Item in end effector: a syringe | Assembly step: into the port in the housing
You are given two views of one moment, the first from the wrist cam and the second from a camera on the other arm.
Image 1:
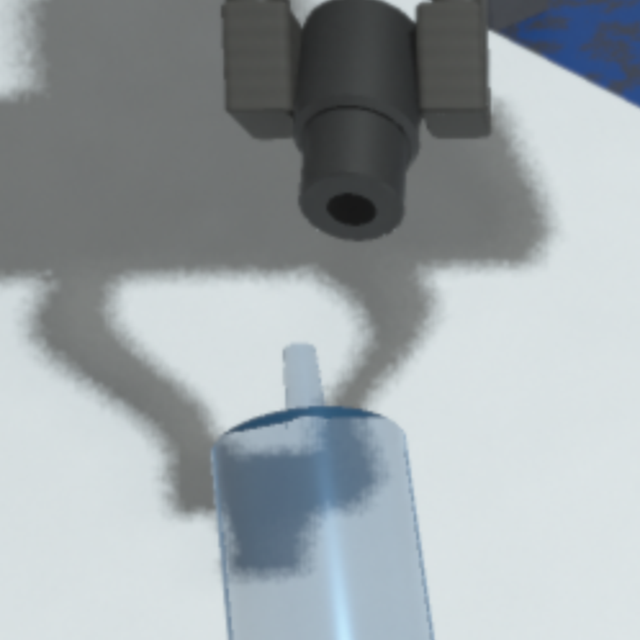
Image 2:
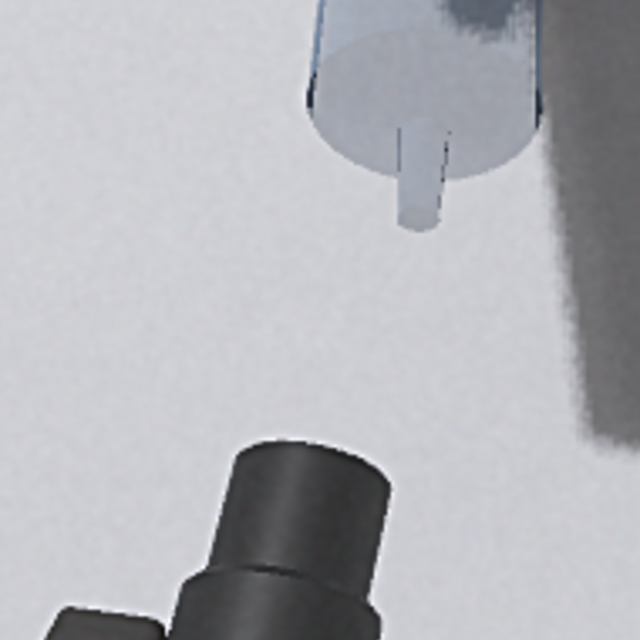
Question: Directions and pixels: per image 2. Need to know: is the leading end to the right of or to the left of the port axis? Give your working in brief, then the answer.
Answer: Leading end at (417, 219), port at (314, 471)
Gap along the axis ≈ 23.1 mm
Pushed straight in, it lands at (362, 465)
Its miss has a component of 46.0 px to the right
Scale that way ≈ 12.55 px/mm
Offset = 46.0 / 12.55 = 3.7 mm
Answer: Right
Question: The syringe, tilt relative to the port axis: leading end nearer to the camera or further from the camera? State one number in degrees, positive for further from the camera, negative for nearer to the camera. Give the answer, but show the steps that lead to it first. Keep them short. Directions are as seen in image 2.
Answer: Leading end at (417, 219)
20 mm back along its center line: (428, 48)
If it were straight, that would be at (459, 33)
The difference has a component of 18.6 px further from the camera
At about 6.16 px/mm, that's 18.6 / 6.16 = 3.0 mm
Its tail end leans asin(3.0 / 20) = 9° that way, so its leading end points nearer to the camera
Answer: -9
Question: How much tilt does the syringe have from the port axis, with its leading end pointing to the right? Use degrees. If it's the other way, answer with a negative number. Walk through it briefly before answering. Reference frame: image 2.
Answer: Leading end at (417, 219)
20 mm back along its center line: (428, 48)
If it were straight, that would be at (459, 33)
The difference has a component of 26.2 px to the left
At about 10.95 px/mm, that's 26.2 / 10.95 = 2.4 mm
Its tail end leans asin(2.4 / 20) = 7° that way, so its leading end points to the right
Answer: +7
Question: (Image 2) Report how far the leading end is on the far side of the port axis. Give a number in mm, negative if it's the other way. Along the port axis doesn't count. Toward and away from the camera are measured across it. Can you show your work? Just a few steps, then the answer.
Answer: Image 2: leading end at (417, 219), port at (314, 471)
Image 1: leading end at (299, 350), port at (351, 209)
Let g be the gap along the axis, d the offset away from image 2's camera, and s the offset to the right in image 2
s ≈ 3.7 mm
In image 2 it looks 22.8 mm out along the axis: 0.93 g - 0.36 d = 22.8
In image 1 it looks 16.5 mm out along the axis: 0.76 g + 0.6 d + 0.25 s = 16.5
Solving: g = 23.2 mm, d = -3.4 mm
Answer: -3.4
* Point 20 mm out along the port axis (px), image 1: (342, 341)
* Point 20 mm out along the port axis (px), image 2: (364, 258)
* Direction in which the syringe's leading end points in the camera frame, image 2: [0.03, 0.80, -0.60]
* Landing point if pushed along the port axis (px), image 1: (313, 195)
